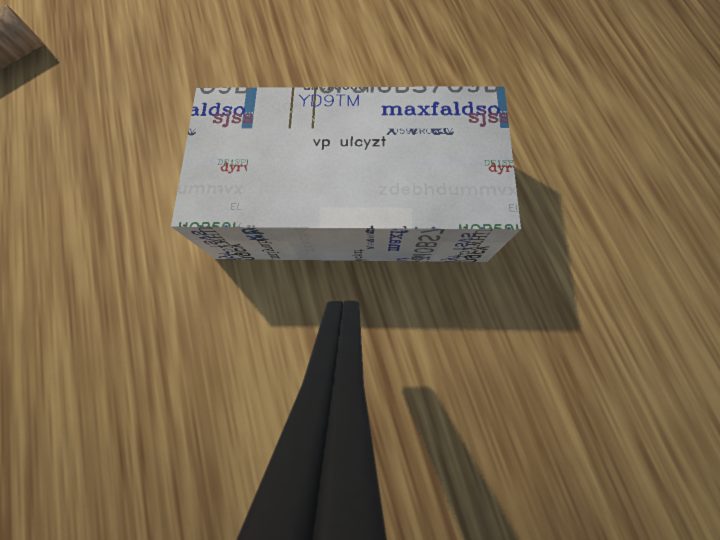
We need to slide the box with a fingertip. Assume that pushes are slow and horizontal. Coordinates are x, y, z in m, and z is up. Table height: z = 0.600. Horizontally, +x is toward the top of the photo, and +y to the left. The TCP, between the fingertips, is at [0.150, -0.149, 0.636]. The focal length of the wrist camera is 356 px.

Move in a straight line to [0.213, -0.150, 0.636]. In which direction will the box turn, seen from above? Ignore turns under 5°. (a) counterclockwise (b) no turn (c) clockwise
b
